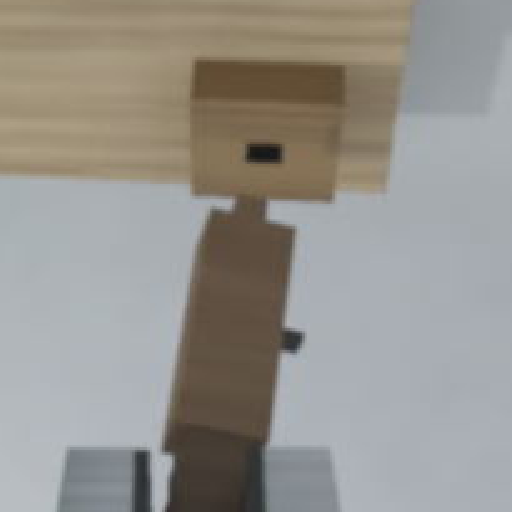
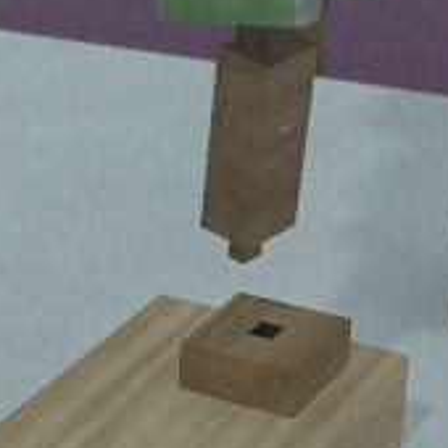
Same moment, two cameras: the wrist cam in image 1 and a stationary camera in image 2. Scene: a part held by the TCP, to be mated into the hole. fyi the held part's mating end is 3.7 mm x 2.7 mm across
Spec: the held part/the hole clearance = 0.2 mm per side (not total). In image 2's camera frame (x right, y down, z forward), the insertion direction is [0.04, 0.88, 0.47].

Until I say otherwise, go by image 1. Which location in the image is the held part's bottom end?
[250, 202]
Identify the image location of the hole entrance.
[264, 153]
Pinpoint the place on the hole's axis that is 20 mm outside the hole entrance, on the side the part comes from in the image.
[257, 284]
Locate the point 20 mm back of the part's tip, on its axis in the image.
[227, 355]
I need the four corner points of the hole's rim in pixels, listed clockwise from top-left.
[247, 143], [282, 145], [281, 163], [246, 161]
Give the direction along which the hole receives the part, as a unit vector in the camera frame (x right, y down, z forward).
[0.07, -0.76, 0.64]
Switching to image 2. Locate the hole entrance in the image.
[266, 330]
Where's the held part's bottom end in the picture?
[244, 256]
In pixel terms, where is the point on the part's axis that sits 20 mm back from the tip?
[259, 121]
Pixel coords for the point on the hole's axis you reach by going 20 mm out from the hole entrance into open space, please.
[273, 193]
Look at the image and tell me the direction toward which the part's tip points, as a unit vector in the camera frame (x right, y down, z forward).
[0.00, 0.82, 0.57]
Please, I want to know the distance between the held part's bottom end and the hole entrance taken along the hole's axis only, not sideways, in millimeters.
10.8
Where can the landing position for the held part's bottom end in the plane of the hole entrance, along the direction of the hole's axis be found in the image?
[241, 328]
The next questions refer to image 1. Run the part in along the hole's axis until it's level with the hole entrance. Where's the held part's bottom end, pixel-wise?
[254, 134]
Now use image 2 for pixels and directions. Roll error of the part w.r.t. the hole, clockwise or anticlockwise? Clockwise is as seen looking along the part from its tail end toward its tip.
clockwise
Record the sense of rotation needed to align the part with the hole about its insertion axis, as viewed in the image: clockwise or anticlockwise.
anticlockwise
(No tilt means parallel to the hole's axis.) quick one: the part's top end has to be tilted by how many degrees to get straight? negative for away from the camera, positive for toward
-6.3°
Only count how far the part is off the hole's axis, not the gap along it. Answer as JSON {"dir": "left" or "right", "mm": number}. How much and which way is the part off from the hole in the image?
{"dir": "left", "mm": 3.3}
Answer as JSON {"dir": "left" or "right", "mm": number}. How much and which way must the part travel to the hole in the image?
{"dir": "right", "mm": 3.3}
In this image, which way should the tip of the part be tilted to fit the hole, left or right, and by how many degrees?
Right, 3.4 degrees
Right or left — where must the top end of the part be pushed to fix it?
It must be pushed to the left.
